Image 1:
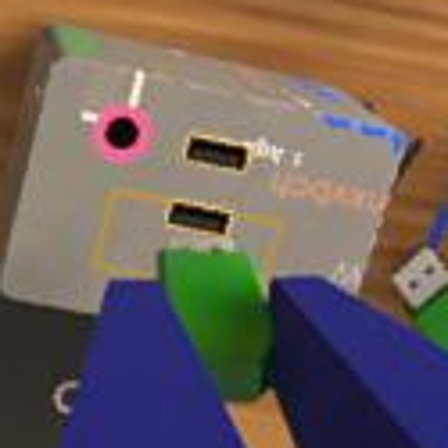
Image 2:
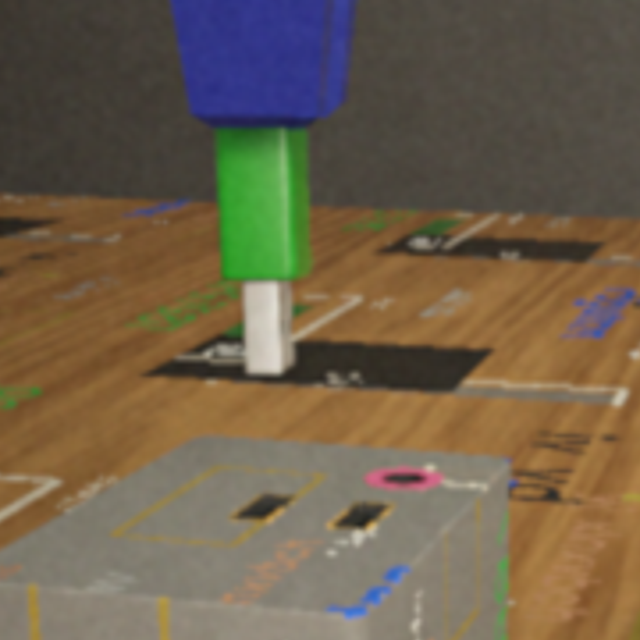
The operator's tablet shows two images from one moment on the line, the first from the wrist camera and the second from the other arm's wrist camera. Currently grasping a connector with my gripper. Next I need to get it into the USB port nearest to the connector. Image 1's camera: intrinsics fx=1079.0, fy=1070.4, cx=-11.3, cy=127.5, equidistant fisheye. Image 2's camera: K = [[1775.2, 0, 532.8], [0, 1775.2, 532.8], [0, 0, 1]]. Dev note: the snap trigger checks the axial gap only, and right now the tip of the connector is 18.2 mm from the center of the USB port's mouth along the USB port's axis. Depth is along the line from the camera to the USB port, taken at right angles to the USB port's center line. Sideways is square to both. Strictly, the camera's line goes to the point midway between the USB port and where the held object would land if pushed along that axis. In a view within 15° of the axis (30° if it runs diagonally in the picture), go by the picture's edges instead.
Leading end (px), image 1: (197, 248)
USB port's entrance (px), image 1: (198, 218)
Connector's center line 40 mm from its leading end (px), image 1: (216, 351)
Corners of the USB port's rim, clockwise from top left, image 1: (172, 201), (231, 213), (224, 235), (166, 223)
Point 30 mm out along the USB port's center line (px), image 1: (230, 276)
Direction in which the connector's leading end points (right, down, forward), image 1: [0.11, -0.28, 0.95]
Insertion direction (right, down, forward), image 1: [0.00, -0.26, 0.97]
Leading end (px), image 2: (270, 369)
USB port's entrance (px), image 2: (264, 507)
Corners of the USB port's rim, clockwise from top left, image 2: (230, 518), (264, 494), (297, 496), (265, 521)
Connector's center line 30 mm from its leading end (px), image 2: (262, 138)
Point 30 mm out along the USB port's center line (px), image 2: (258, 285)
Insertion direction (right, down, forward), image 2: [-0.02, 0.96, 0.29]
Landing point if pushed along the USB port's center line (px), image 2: (273, 500)
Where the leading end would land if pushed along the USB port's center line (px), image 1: (181, 215)
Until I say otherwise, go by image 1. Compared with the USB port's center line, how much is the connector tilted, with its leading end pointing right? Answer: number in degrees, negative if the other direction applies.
+6
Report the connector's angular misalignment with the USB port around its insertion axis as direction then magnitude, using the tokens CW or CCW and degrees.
CCW 12
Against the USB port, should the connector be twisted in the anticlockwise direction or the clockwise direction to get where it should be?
clockwise
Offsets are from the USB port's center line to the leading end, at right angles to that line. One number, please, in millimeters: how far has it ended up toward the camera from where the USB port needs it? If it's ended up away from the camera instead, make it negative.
+2.4 mm
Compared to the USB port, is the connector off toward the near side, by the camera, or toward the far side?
Toward the near side, 2.4 mm.
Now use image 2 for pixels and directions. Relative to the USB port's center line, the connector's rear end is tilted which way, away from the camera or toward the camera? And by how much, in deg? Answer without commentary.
Away, 6°
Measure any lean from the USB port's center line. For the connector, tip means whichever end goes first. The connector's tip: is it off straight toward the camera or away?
Toward, by 6°.
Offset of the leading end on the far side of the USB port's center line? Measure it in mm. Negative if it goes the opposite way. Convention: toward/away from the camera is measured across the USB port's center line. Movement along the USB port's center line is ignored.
+3.5
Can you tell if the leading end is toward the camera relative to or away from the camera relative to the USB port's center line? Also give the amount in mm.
Away, 3.5 mm
